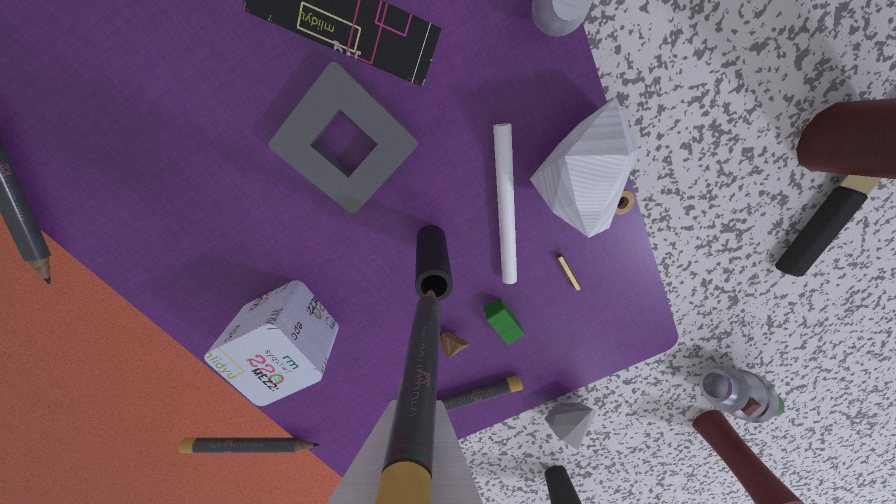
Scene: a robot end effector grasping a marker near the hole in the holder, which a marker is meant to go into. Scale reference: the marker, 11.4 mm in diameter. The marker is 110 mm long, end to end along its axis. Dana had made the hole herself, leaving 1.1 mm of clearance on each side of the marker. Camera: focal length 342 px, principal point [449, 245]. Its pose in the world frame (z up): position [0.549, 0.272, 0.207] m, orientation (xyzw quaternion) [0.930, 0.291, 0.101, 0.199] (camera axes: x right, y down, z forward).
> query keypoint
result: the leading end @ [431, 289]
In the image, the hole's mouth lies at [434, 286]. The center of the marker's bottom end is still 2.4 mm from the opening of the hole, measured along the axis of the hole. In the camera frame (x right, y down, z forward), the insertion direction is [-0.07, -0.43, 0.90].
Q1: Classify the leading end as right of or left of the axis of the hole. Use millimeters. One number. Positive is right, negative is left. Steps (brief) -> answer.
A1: Leading end at [431, 289], hole at [434, 286]
Gap along the axis ≈ 2.4 mm
Pushed straight in, it lands at [431, 286]
Its miss has a component of 3.0 px left
Scale that way ≈ 1.98 px/mm
Offset = 3.0 / 1.98 = 1.5 mm
So: -1.5

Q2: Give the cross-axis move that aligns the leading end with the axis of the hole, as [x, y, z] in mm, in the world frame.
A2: [1.1, 1.1, 0.0]

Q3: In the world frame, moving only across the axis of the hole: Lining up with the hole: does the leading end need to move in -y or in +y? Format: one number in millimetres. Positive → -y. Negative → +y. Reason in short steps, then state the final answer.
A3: Move right ≈ 1.5 mm, along [0.80, 0.60, 0.00]
Move away from the camera ≈ -0.2 mm, along [0.60, -0.80, 0.00]
y: 1.5 × 0.6 + -0.2 × -0.8 = 1.1 mm
So: -1.1

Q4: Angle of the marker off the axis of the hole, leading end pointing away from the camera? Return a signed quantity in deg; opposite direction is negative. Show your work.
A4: If it were straight, the marker would be seen about 33° from end-on
It's seen about 25° from end-on
Its back end leans 33 - 25 = 8° towards the camera, so its leading end points away from the camera
So: 8

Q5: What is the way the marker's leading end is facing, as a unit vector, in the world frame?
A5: [0.14, -0.07, -0.99]

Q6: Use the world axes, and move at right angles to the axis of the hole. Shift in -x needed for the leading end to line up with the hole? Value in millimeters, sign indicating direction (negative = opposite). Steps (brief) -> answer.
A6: Move right ≈ 1.5 mm, along [0.80, 0.60, 0.00]
Move away from the camera ≈ -0.2 mm, along [0.60, -0.80, 0.00]
x: 1.5 × 0.8 + -0.2 × 0.6 = 1.1 mm
So: -1.1

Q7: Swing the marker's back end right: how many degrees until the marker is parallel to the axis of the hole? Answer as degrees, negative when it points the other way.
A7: 4

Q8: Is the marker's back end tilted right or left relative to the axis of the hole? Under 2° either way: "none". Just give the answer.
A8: left

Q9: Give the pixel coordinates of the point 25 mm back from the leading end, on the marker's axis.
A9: [428, 313]

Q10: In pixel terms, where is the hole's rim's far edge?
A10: [434, 297]

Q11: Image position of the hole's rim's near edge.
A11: [433, 274]

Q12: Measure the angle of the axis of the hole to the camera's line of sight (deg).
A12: 32

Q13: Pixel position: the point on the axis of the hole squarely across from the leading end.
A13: [434, 288]

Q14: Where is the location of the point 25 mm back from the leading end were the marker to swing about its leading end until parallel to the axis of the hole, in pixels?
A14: [432, 320]
